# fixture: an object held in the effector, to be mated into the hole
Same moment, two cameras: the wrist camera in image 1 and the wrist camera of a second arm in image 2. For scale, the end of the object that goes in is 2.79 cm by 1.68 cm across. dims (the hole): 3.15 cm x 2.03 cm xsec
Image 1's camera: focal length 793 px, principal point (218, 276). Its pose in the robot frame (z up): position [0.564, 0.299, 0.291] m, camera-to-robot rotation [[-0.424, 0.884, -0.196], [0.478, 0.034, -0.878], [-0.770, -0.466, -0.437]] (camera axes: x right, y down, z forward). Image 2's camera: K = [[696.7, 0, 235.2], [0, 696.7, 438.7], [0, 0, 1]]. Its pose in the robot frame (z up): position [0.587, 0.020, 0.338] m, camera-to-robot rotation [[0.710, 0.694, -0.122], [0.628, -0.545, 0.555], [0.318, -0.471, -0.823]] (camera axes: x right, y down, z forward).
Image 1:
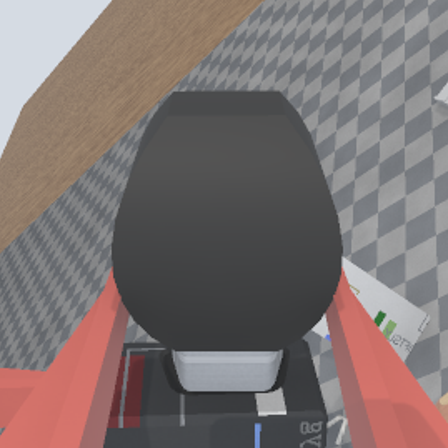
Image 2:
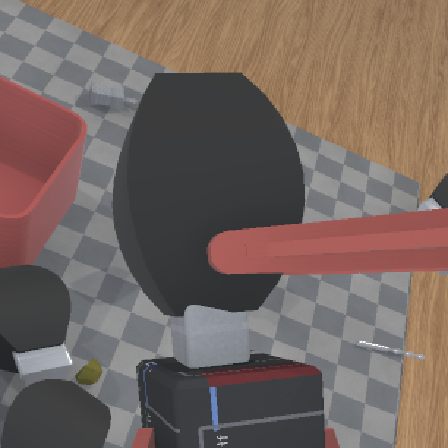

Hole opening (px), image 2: (203, 361)
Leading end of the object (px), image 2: (211, 360)
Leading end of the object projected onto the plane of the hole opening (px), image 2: (211, 360)
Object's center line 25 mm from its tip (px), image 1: (227, 282)
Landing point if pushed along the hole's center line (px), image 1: (227, 373)
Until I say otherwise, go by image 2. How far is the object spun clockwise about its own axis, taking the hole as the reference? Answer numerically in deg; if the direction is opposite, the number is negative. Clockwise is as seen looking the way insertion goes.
3
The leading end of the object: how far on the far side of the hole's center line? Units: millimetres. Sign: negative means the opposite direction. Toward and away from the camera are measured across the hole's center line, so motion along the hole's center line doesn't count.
0.8
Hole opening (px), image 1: (225, 368)
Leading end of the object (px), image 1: (227, 372)
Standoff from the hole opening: 0.1 mm
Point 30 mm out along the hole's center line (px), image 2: (194, 244)
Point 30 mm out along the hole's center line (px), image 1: (225, 258)
